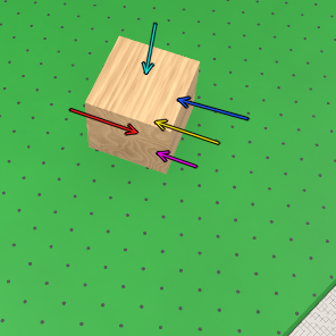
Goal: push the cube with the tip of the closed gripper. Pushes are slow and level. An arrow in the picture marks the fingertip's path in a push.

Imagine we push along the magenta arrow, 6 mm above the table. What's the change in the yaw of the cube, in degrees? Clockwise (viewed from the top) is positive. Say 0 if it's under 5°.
26
